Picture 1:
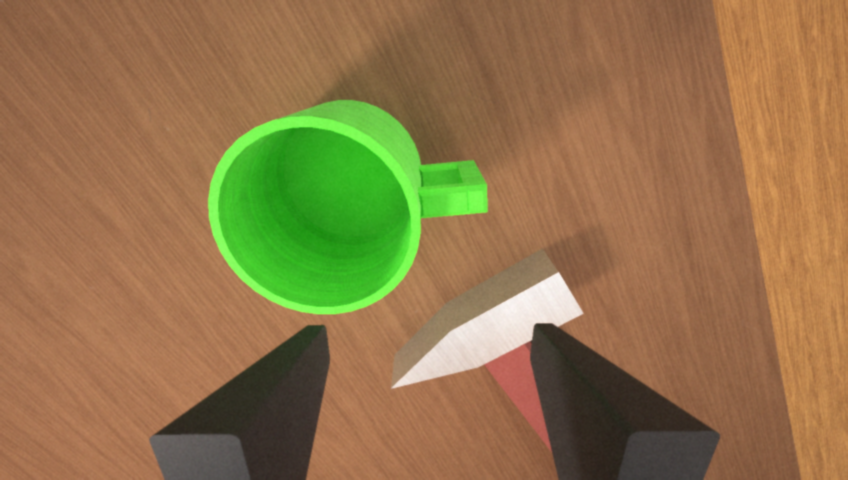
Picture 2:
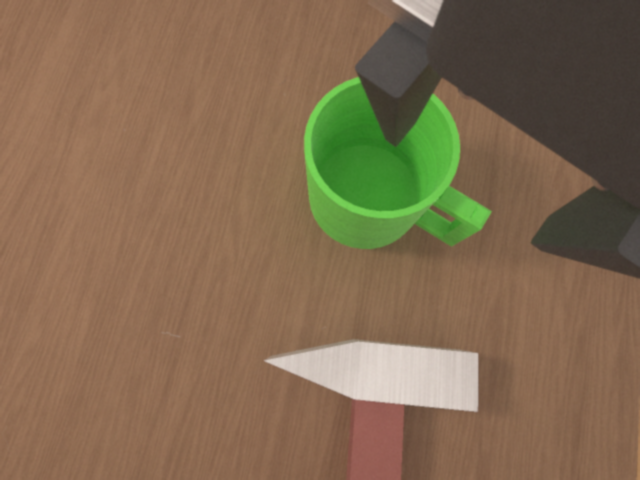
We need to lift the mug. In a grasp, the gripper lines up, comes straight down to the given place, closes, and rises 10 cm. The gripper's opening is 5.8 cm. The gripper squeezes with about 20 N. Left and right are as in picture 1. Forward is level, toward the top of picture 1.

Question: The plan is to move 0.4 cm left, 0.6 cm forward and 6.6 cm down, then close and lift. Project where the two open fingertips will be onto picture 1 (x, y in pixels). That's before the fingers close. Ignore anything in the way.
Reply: (351, 233) and (485, 232)

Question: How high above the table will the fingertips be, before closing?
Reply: 6.3 cm

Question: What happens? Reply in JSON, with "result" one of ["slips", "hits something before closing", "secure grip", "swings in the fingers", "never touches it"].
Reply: {"result": "secure grip"}
